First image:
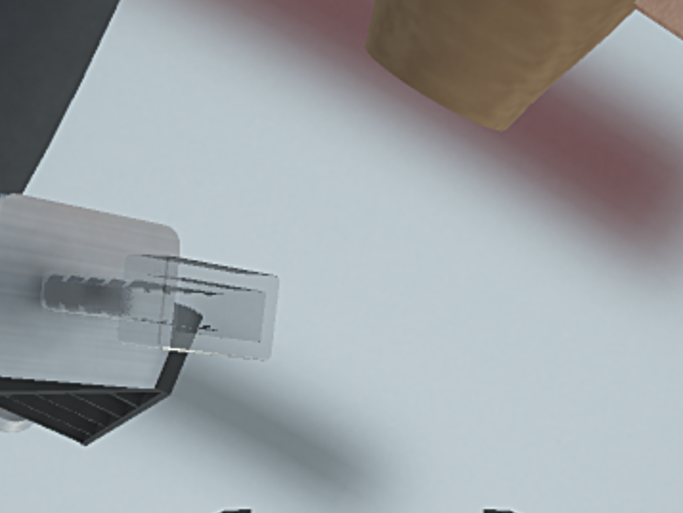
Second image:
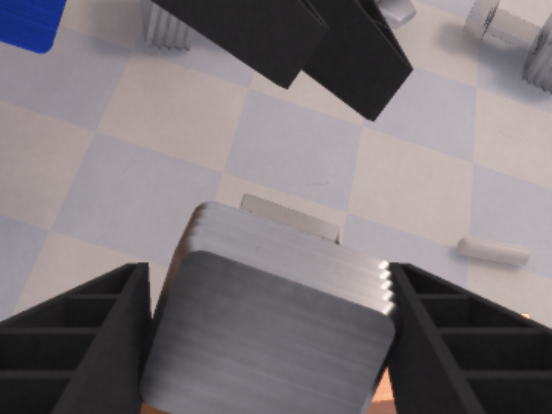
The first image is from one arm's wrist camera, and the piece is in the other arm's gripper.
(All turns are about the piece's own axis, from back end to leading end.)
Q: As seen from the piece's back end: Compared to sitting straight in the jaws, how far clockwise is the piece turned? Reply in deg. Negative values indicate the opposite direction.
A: +19
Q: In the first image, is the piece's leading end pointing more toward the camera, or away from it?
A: toward
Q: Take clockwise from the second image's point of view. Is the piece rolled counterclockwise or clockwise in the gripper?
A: clockwise
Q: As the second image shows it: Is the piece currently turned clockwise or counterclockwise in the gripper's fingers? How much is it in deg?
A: clockwise, 19°
